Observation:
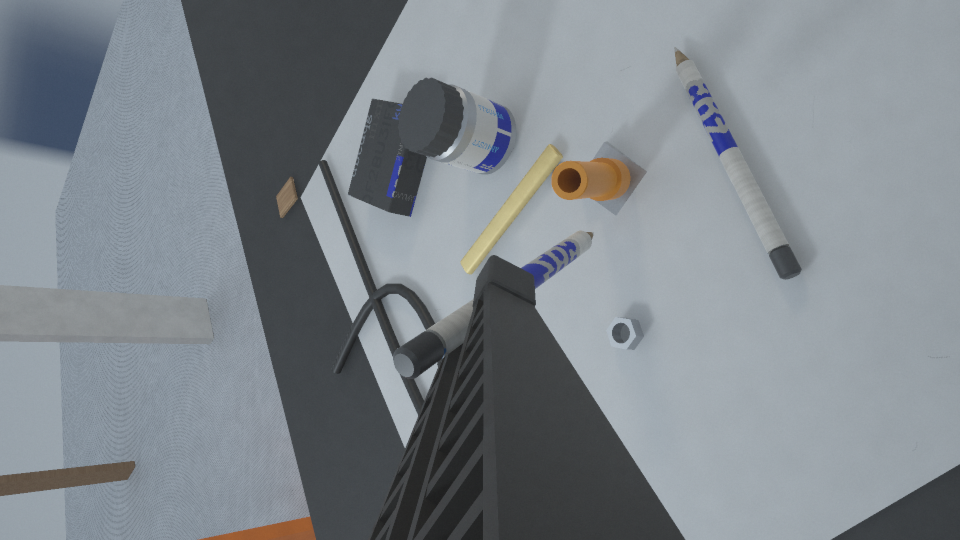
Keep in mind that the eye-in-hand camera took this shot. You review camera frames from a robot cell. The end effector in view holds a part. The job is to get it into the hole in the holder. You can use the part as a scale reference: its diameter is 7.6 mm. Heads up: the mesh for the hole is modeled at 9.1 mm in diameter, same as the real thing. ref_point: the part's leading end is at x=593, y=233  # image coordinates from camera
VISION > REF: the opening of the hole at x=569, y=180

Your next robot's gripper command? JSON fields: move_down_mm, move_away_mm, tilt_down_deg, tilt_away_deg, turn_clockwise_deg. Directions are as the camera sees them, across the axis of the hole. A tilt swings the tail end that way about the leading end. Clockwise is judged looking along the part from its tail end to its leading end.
{"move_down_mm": -20.2, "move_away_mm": 7.2, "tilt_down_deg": -9, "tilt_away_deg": -7, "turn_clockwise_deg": 0}
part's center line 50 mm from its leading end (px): x=529, y=277
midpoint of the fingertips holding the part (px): x=487, y=306
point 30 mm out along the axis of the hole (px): x=538, y=181
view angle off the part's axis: 26.9 deg
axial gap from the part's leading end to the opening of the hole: 2.9 mm
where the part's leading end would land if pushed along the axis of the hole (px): x=595, y=232
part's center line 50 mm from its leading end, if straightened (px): x=541, y=248
